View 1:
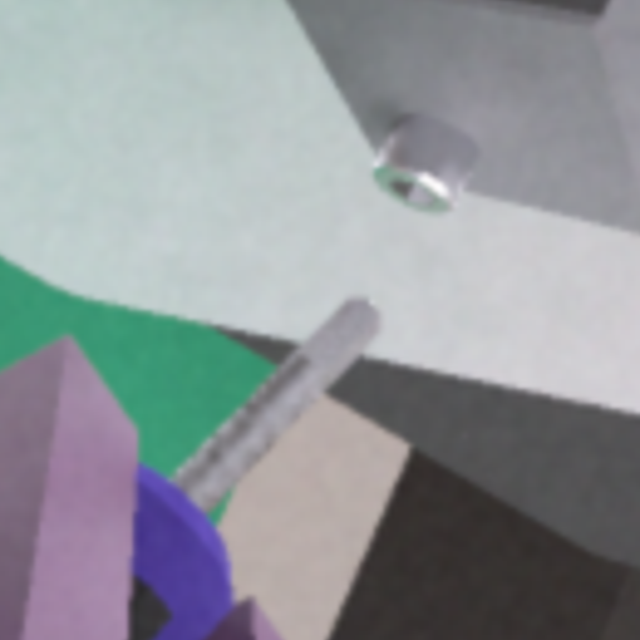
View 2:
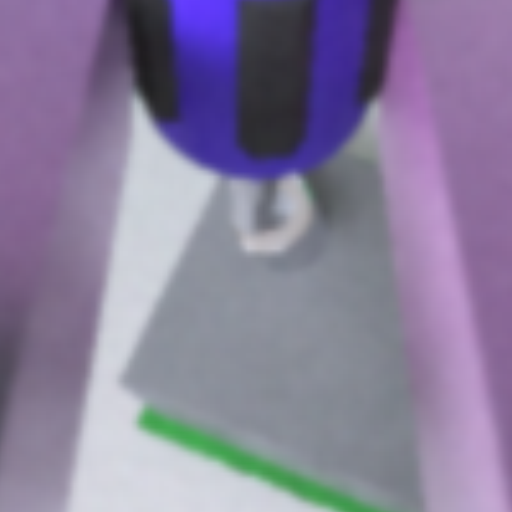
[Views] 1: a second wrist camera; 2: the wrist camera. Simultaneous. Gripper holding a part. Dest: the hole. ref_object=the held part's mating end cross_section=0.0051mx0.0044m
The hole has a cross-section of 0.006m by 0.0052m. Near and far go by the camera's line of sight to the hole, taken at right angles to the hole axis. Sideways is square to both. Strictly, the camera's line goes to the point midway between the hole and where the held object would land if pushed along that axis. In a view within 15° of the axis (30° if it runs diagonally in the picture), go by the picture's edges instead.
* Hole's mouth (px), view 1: [412, 192]
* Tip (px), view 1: [366, 312]
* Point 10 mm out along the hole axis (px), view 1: [374, 268]
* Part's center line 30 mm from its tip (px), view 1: [182, 503]
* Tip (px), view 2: [253, 214]
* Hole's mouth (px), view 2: [271, 210]
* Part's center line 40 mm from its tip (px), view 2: [257, 44]
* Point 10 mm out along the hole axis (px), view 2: [240, 176]
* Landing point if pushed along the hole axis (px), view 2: [308, 274]
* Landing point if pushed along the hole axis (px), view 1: [437, 167]
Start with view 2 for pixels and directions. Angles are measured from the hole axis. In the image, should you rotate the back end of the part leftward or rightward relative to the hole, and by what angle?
Leftward, 15.0°
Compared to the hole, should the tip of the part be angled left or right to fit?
Right.
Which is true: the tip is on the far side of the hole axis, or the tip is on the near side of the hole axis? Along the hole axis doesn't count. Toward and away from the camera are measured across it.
Near side
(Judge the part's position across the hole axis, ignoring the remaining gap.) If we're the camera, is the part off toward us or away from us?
toward us
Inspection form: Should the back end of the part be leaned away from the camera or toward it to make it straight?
The back end should be leaned 15.5° away from the camera.
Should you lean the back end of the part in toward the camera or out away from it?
away
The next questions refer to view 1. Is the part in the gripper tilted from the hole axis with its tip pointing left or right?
Right
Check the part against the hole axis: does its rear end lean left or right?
Left
